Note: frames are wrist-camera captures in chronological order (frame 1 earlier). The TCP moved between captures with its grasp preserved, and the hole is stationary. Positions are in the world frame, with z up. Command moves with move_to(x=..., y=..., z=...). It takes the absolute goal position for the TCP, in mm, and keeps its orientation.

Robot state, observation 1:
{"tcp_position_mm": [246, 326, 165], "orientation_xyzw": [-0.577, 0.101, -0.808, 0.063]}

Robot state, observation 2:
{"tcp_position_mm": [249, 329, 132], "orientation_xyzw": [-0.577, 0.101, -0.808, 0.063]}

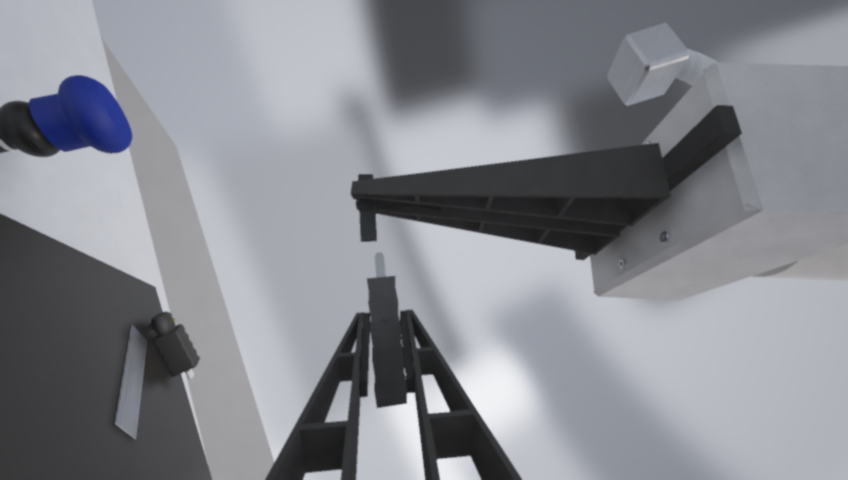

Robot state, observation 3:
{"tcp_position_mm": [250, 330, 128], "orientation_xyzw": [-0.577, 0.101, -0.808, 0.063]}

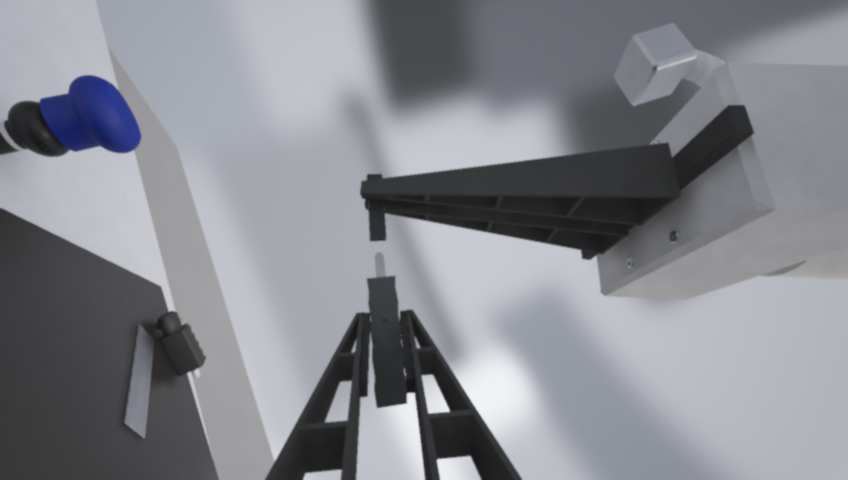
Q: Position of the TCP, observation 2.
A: [249, 329, 132]
